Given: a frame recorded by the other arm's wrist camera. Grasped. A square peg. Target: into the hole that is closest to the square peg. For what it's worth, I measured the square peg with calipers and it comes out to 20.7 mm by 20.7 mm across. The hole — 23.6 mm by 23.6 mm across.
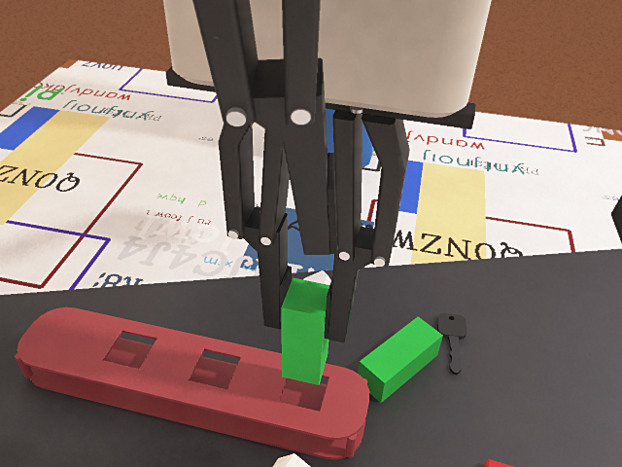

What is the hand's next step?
It's lined up and straight, so push it straight in.
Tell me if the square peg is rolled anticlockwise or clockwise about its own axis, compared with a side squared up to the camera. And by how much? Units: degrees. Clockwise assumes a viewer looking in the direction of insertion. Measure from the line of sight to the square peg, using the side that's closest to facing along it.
Clockwise, 12.6°
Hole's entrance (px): (304, 388)
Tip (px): (305, 365)
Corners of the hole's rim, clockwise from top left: (290, 367), (329, 376), (319, 410), (279, 401)
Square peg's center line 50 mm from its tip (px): (307, 303)
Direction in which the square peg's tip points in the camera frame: [-0.03, 0.76, 0.65]
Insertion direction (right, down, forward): [-0.03, 0.76, 0.65]
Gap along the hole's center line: 22.4 mm
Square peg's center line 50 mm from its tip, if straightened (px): (307, 303)
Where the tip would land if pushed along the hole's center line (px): (304, 389)
